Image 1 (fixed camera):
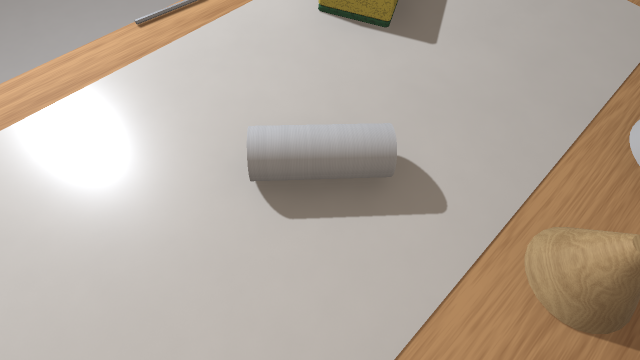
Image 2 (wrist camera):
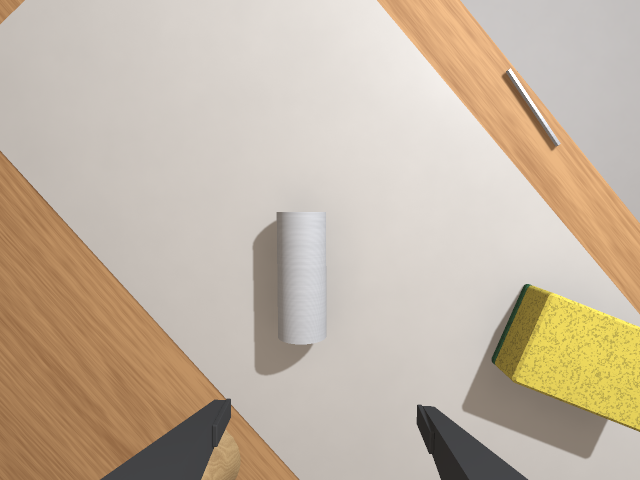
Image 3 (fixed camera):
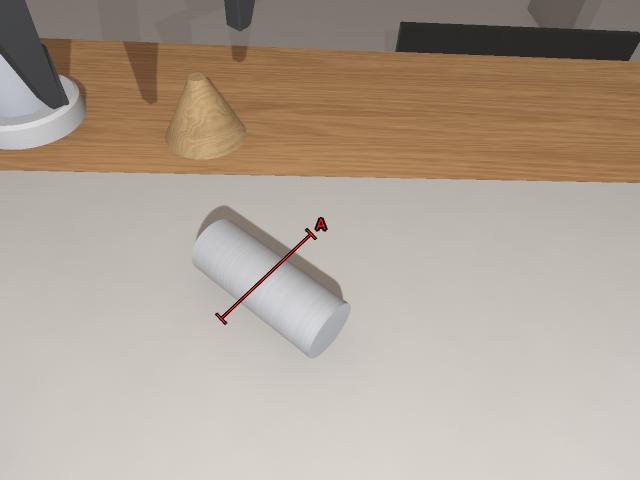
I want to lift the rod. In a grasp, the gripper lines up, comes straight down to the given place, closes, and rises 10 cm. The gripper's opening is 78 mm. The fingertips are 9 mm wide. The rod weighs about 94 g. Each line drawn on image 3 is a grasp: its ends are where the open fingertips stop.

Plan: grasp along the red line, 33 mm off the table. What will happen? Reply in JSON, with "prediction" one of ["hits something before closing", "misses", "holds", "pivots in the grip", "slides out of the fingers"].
{"prediction": "slides out of the fingers"}
